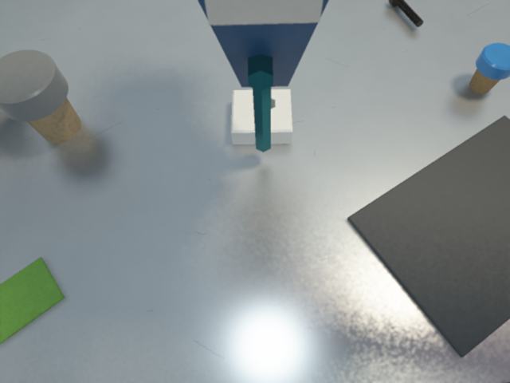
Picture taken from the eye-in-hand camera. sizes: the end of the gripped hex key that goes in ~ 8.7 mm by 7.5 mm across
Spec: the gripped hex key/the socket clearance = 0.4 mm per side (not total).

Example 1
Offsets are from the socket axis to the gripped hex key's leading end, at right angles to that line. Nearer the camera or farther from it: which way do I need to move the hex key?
Farther from it.
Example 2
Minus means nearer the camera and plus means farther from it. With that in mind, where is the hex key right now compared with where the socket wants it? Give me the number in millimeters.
-28 mm
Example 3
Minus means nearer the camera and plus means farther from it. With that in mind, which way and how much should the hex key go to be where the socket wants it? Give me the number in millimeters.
+28 mm
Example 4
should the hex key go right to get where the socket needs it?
yes
